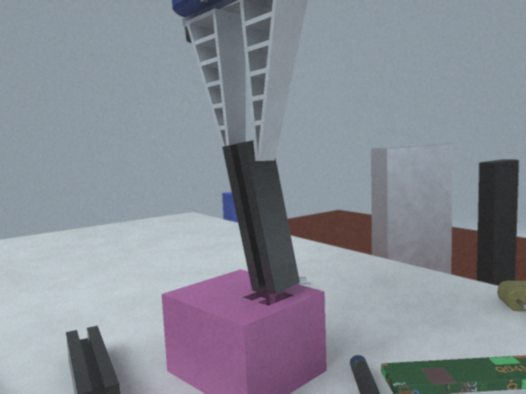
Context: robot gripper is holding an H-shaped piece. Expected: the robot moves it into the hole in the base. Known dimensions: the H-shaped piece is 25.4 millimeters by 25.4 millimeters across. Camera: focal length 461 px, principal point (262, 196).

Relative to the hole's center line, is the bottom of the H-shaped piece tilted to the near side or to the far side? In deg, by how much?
1 degree to the near side

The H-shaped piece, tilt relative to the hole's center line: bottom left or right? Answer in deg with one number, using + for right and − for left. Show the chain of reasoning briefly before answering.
Bottom at (276, 286)
50 mm back along its center line: (262, 220)
If it were straight, that would be at (273, 219)
The difference has a component of 10.7 px left
At about 1.38 px/mm, that's 10.7 / 1.38 = 7.8 mm
Its upper end leans asin(7.8 / 50) = 9° that way, so its bottom points right
Final answer: +9
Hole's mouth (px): (268, 296)
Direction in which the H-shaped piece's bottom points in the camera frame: [0.20, 0.97, 0.11]
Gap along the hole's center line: 6.5 mm
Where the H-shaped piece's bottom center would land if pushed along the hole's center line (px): (276, 295)
